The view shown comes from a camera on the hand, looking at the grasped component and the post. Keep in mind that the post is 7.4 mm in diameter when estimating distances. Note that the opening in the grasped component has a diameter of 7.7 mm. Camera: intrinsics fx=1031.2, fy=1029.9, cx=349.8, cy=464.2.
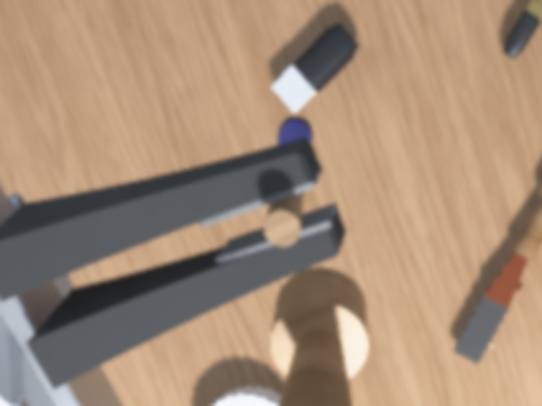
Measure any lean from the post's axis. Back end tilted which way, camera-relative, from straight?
Away from the camera.

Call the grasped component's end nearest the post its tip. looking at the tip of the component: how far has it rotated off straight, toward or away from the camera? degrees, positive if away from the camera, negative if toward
-7°

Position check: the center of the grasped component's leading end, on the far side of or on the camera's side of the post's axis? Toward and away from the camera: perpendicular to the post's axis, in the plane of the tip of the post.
Far side

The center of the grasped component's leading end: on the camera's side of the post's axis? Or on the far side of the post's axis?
Far side
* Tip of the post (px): [282, 228]
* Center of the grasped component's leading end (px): [321, 308]
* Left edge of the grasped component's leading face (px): [275, 304]
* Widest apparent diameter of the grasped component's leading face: 91 px
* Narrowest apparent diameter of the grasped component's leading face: 81 px
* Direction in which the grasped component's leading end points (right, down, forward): [0.00, -0.60, 0.80]
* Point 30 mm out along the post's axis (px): [274, 280]
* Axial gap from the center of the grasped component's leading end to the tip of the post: 29.6 mm
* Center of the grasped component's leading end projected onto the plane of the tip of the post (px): [322, 254]
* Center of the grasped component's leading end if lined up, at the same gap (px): [275, 279]
